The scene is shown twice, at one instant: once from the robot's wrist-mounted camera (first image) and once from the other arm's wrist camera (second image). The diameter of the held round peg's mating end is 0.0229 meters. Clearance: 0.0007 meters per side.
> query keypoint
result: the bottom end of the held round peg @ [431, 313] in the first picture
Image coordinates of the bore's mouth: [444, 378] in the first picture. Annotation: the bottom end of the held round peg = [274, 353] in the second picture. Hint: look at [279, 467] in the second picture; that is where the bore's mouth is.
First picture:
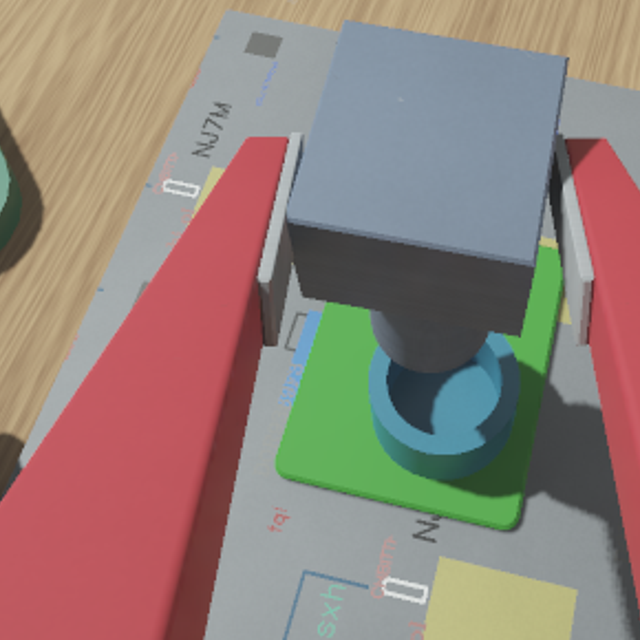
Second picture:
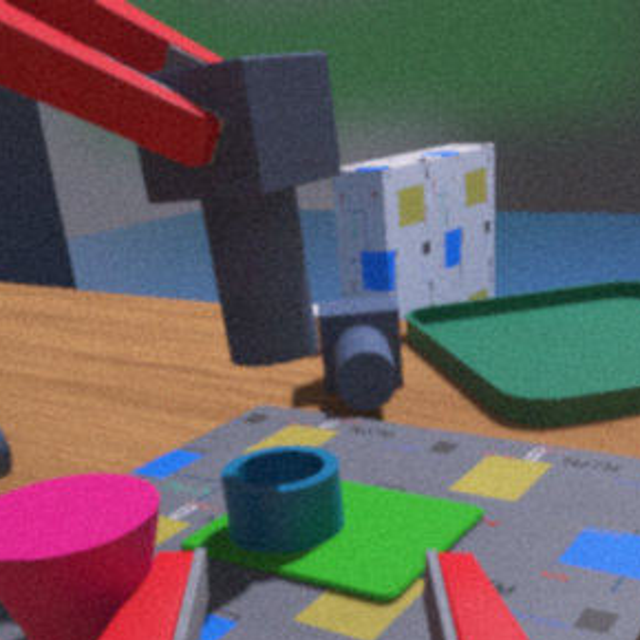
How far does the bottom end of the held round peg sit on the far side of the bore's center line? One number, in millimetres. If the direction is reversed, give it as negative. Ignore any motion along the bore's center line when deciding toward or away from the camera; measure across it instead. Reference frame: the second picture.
+2.2
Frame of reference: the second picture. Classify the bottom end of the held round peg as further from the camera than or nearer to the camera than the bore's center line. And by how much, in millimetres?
further, 2.2 mm
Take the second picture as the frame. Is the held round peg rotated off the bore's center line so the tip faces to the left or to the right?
right
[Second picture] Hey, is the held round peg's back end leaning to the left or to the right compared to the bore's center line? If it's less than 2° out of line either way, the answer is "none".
left
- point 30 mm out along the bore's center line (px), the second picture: [266, 359]
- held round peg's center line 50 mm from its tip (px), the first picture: [432, 190]
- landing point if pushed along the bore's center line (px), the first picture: [430, 373]
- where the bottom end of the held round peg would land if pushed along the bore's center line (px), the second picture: [288, 463]
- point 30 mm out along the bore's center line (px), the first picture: [446, 320]
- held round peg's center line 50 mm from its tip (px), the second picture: [239, 144]
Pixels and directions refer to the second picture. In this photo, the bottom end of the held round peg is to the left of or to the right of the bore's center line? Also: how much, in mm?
right, 2.3 mm
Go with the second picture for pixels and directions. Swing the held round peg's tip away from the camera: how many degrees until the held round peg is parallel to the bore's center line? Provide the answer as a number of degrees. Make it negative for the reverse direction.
+1
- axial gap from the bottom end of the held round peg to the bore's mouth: 30.5 mm
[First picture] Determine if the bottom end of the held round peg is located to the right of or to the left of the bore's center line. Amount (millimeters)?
left, 3.0 mm
